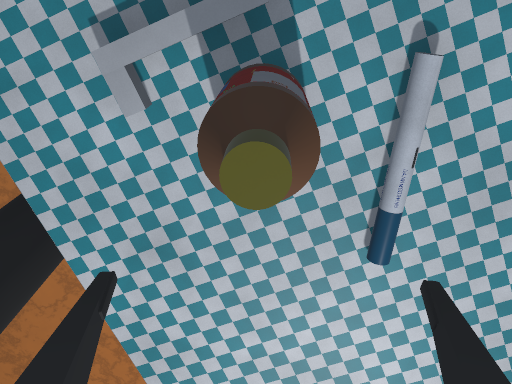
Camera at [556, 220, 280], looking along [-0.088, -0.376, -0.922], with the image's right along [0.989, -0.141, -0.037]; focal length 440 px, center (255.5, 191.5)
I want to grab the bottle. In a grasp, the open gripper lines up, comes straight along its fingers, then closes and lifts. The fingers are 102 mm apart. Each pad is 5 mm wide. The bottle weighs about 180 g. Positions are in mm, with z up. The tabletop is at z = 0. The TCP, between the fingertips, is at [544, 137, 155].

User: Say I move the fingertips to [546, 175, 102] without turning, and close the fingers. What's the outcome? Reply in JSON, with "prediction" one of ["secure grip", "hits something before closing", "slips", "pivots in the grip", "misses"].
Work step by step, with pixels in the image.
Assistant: Open fingertips: [139, 127] and [386, 132]
Their height above the table: 102 mm
Way in: clear.
The fingers overlap it by 22 mm from their tips.
Width at the pads: 25 mm
Once gripped, the pads press on it head-on.
Weight: about 180 g
Center of mass: [260, 129]
The pads can hold that.
Answer: {"prediction": "secure grip"}

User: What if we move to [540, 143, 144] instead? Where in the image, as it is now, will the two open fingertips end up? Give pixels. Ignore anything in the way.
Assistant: [111, 245] and [398, 252]

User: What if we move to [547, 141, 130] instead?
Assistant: [143, 230] and [409, 237]

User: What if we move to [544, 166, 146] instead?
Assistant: [103, 185] and [412, 192]

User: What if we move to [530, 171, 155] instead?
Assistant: [46, 186] and [374, 193]

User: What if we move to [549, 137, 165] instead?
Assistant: [122, 290] and [447, 300]

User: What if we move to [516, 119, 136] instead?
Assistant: [77, 293] and [333, 300]

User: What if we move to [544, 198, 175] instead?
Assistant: [24, 108] and [446, 115]

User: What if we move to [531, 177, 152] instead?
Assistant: [47, 164] and [375, 171]
